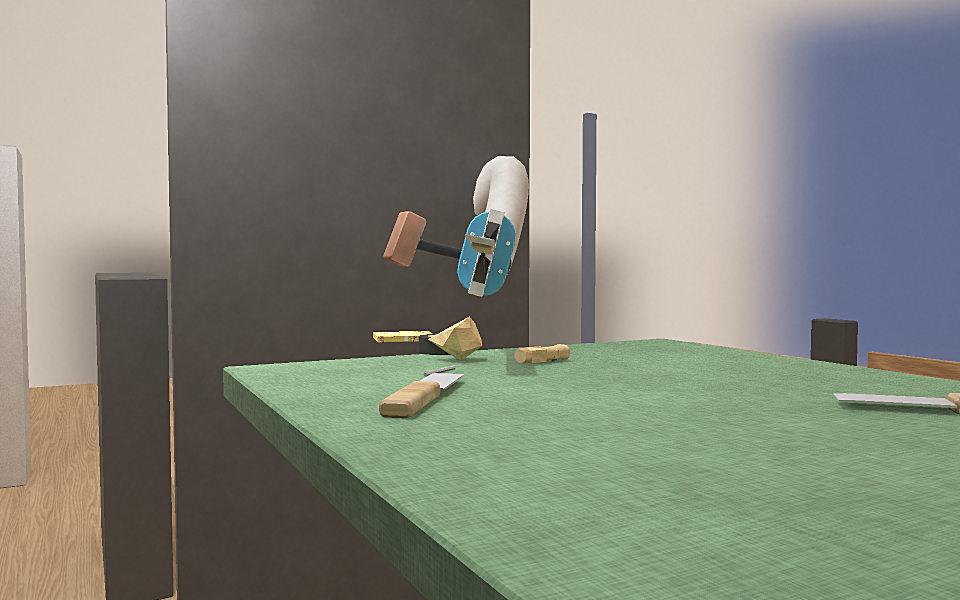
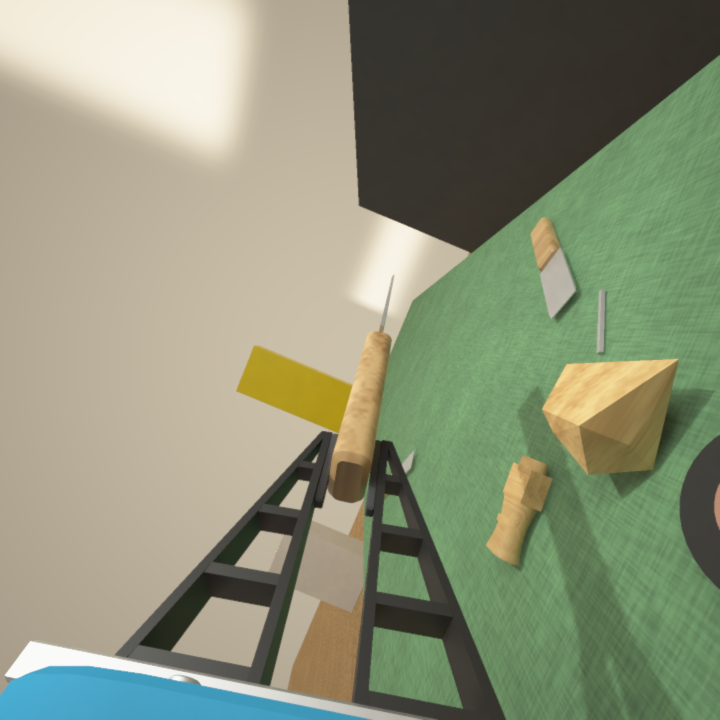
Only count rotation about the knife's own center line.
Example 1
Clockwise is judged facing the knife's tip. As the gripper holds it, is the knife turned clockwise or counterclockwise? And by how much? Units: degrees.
Counterclockwise, 3°
